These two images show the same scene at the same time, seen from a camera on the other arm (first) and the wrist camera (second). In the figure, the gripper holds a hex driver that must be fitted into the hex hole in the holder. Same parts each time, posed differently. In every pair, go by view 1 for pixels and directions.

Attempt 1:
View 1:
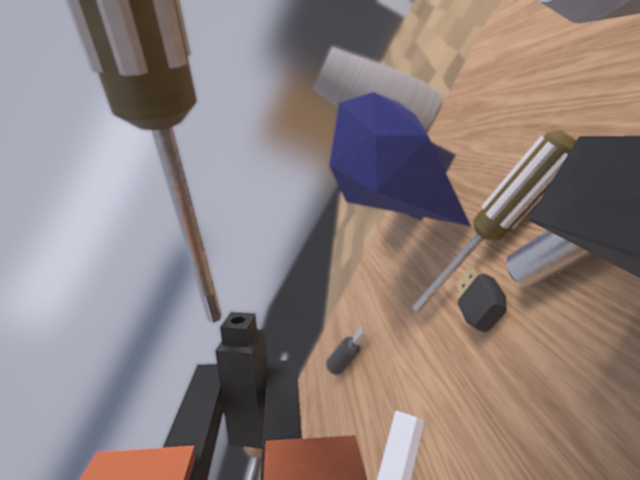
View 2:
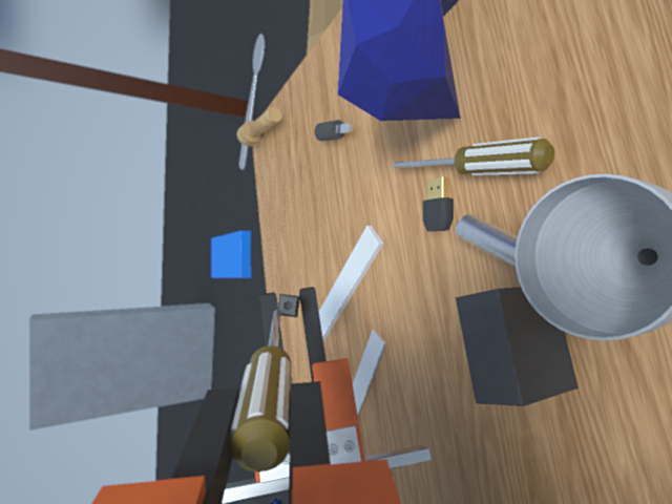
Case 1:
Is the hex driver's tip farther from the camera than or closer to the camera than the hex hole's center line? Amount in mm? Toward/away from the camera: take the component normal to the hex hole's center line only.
closer, 1.7 mm
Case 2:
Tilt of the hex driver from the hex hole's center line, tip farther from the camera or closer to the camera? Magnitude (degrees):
farther, 16.8°
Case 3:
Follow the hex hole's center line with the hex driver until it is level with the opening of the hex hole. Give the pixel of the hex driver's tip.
[216, 326]

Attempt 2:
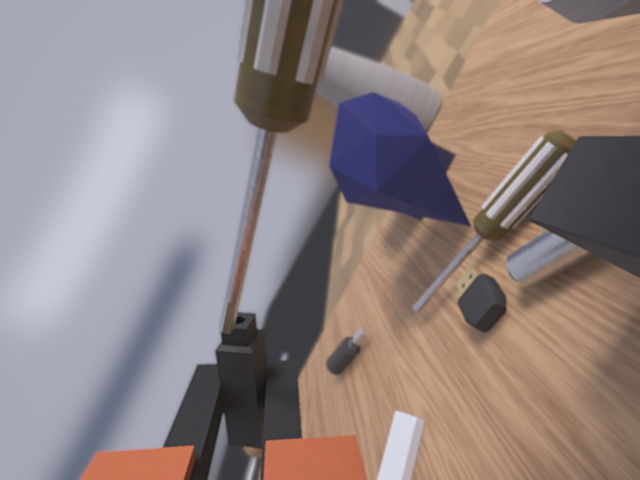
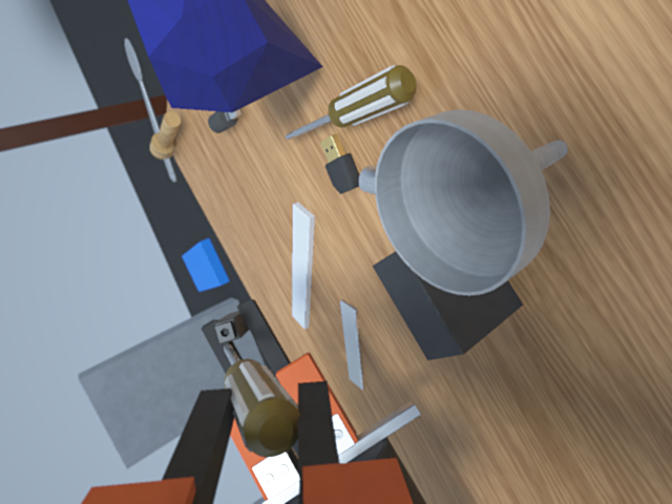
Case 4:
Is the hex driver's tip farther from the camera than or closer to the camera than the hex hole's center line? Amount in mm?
closer, 6.1 mm
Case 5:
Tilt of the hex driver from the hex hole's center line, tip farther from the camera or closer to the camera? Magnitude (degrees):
farther, 12.4°
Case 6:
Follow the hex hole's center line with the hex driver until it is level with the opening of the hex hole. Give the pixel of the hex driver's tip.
[226, 334]

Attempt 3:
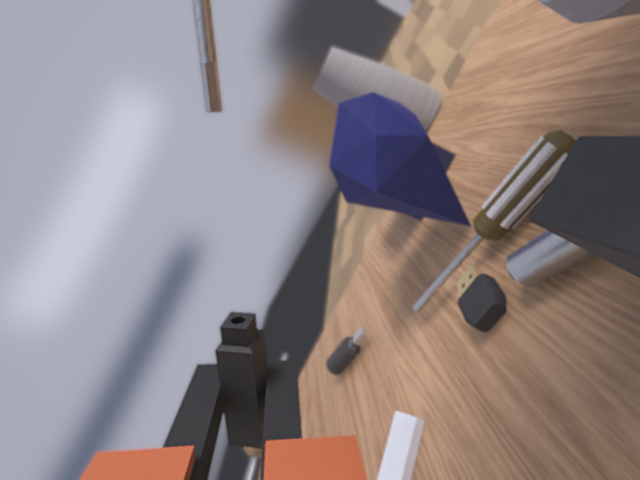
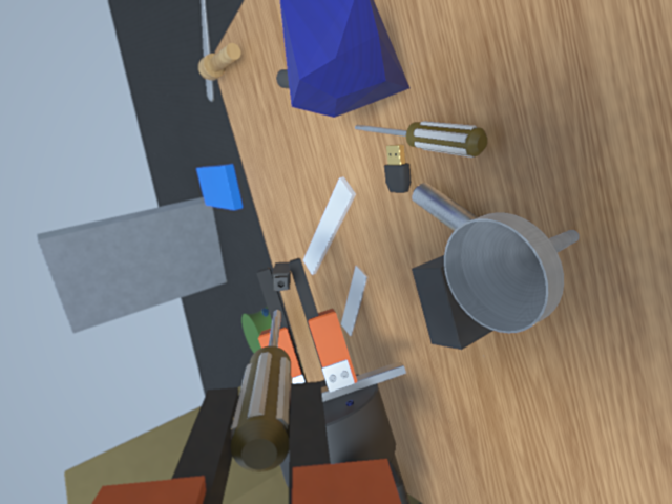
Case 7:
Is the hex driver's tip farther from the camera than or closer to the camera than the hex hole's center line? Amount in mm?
0.0 mm
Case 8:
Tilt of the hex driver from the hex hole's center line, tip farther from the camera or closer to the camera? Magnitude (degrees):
0.0°
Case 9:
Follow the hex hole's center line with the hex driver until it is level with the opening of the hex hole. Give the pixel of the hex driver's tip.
[238, 319]

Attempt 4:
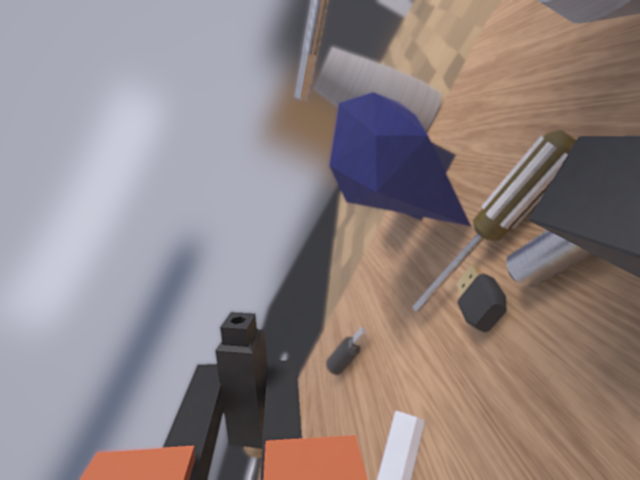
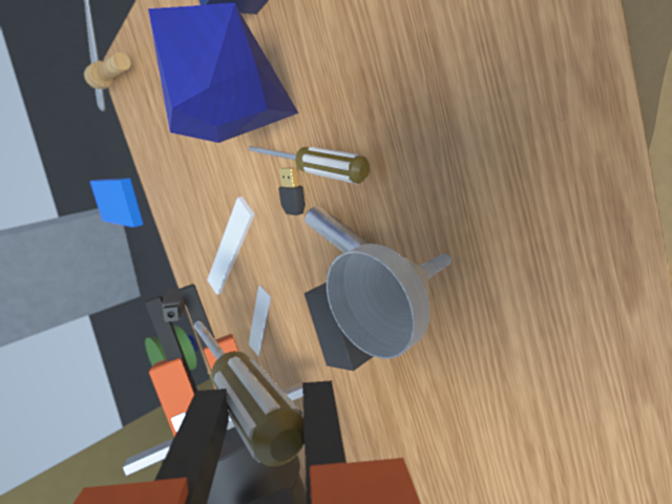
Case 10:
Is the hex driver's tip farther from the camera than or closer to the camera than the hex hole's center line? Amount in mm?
farther, 4.9 mm
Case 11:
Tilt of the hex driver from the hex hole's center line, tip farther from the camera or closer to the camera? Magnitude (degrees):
farther, 3.8°
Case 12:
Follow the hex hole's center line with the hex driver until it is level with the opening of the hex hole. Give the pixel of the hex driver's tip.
[310, 303]

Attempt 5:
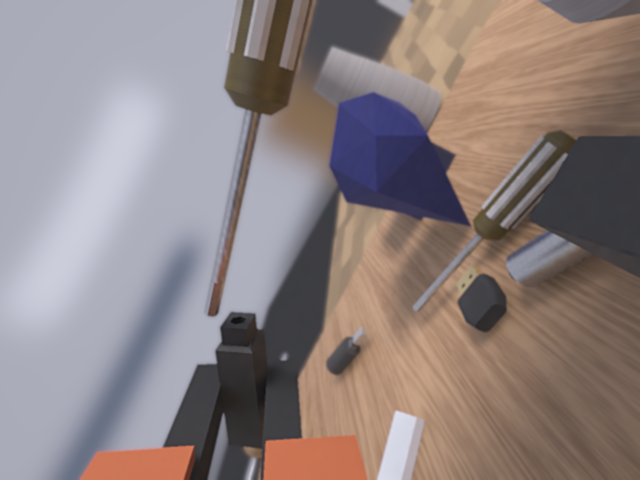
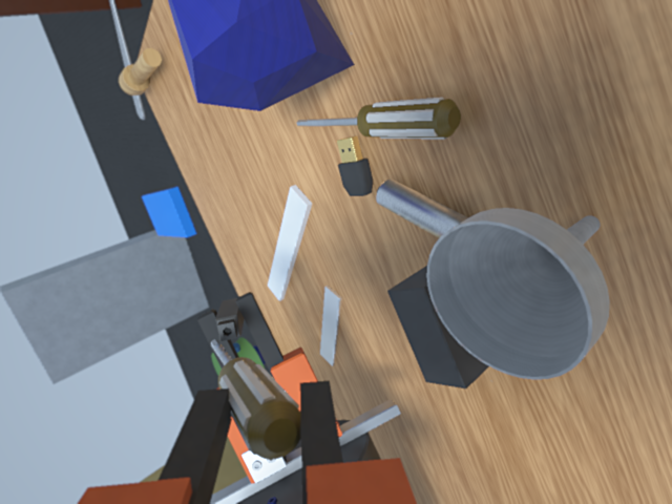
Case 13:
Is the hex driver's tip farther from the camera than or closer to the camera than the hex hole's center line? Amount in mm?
closer, 0.1 mm
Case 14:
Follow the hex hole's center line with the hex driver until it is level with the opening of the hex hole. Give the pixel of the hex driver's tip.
[212, 324]
